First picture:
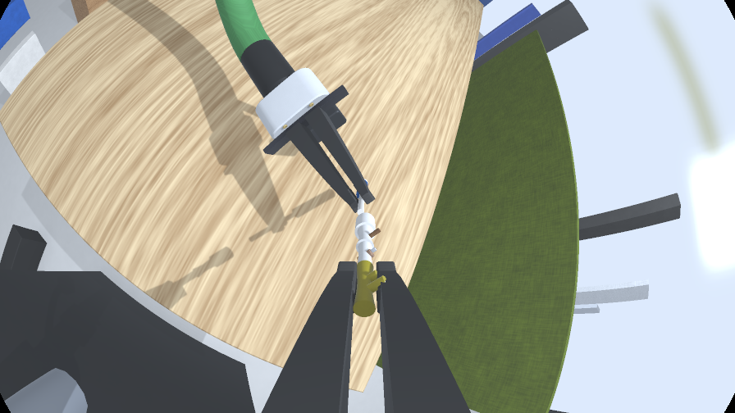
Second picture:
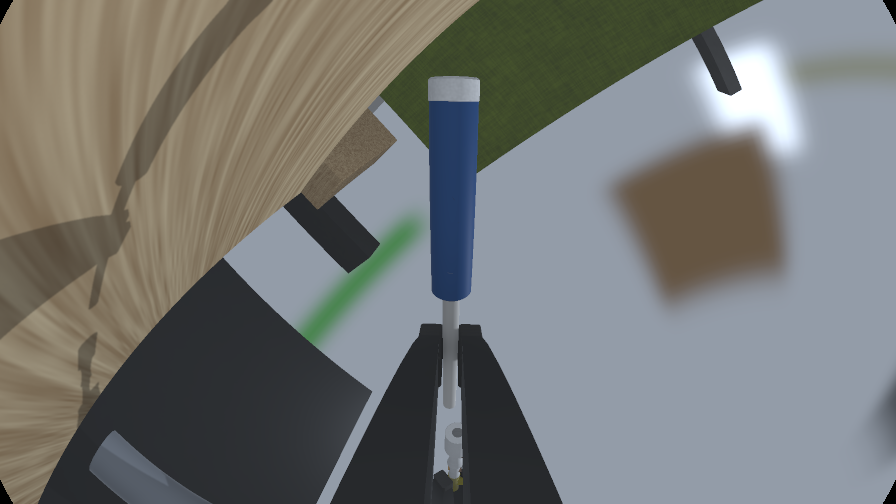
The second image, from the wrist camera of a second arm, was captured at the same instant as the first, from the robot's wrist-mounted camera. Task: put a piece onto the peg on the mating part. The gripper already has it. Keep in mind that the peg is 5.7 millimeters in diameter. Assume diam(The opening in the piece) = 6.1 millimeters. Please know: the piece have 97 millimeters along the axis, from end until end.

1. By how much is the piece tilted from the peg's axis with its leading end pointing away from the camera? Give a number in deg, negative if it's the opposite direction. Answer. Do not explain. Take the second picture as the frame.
-1
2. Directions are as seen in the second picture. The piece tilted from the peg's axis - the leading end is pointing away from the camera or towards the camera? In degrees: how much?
Towards, 1°
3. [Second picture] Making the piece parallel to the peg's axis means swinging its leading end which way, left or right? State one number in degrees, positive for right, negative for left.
0
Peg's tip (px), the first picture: (360, 212)
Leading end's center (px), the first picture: (365, 221)
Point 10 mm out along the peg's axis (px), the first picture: (360, 216)
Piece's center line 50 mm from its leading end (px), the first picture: (364, 253)
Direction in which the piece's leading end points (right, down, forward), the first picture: [0.00, -0.29, 0.96]
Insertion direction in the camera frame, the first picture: [0.00, -0.27, 0.96]
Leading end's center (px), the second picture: (457, 432)
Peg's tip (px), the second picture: (449, 403)
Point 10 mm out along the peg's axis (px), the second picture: (449, 414)
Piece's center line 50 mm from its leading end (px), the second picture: (454, 466)
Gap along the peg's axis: 29 mm
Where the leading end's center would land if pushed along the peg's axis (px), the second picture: (459, 402)
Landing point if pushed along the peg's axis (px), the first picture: (365, 209)
